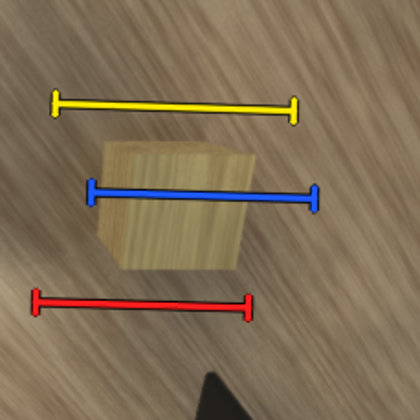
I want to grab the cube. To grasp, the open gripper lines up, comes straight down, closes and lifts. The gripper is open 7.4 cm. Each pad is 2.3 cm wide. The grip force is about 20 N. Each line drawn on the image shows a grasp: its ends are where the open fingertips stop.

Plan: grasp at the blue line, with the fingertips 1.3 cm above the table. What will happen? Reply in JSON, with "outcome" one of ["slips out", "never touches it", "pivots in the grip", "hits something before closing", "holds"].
{"outcome": "holds"}
